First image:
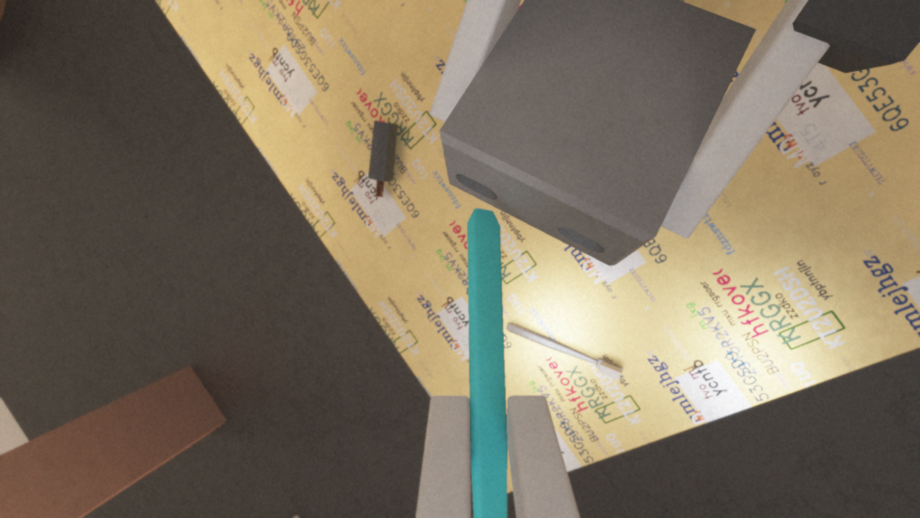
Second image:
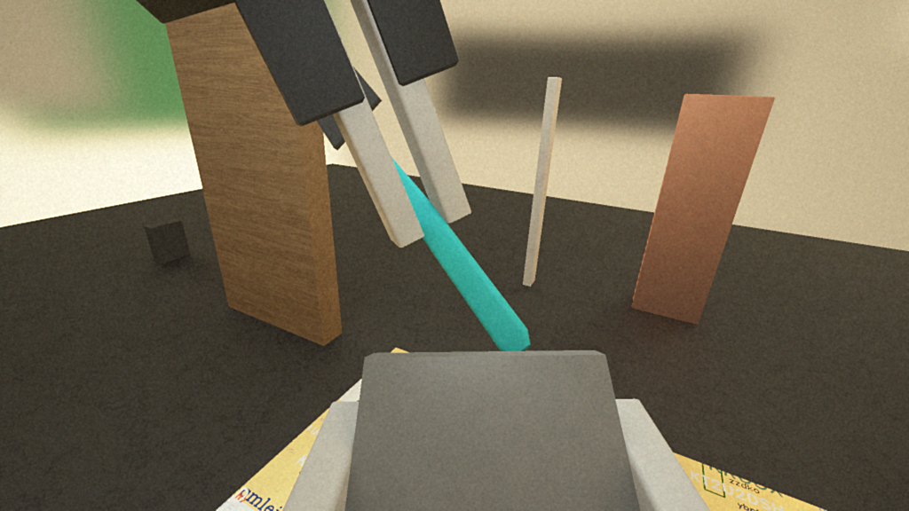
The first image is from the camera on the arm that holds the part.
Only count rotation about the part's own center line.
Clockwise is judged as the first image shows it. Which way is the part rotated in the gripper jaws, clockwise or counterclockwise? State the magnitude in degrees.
clockwise, 30°

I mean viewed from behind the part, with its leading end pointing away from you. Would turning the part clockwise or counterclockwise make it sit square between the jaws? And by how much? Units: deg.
counterclockwise, 30°

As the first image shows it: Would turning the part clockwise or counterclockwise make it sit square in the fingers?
counterclockwise
